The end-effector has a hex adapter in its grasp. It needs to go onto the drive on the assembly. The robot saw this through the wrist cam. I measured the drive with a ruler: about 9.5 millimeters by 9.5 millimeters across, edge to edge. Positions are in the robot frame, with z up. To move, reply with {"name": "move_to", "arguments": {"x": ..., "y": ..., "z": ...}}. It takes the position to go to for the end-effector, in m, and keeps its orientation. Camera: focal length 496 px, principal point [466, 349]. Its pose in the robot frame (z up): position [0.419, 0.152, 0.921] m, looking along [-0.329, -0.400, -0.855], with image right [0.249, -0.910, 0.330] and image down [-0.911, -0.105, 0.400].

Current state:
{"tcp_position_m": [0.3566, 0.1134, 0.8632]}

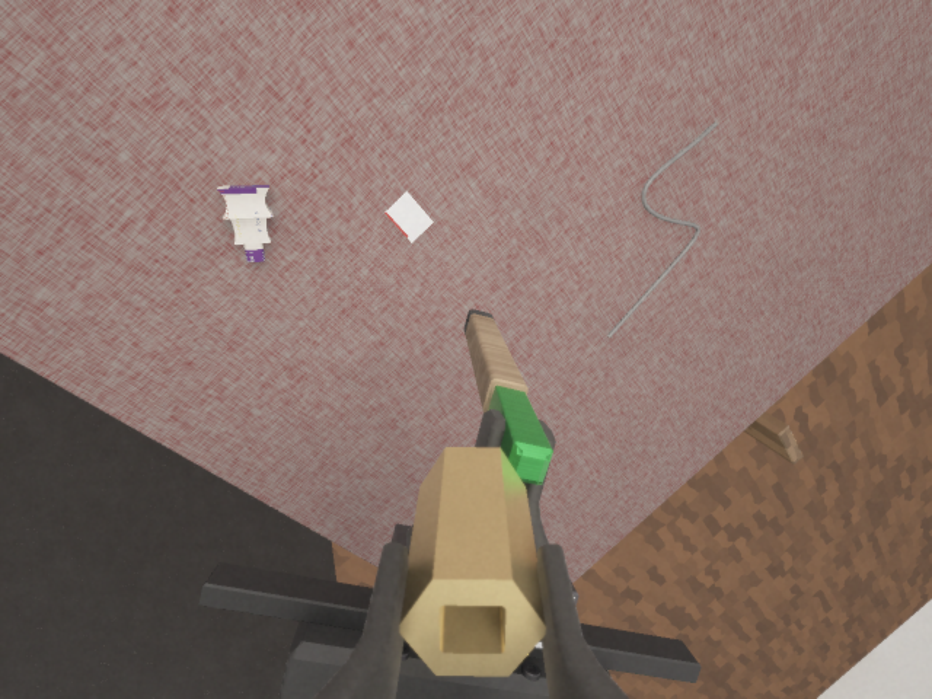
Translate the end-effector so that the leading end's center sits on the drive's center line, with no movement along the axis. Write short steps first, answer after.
Now at [0.3566, 0.1134, 0.8632]
Move by [0.0047, -0.0118, 0.0034]
x: 0.3566 + 0.0047 = 0.3613
y: 0.1134 - 0.0118 = 0.1016
z: 0.8632 + 0.0034 = 0.8666
Answer: {"name": "move_to", "arguments": {"x": 0.3613, "y": 0.1016, "z": 0.8666}}

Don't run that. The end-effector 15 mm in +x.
{"name": "move_to", "arguments": {"x": 0.3716, "y": 0.1134, "z": 0.8632}}
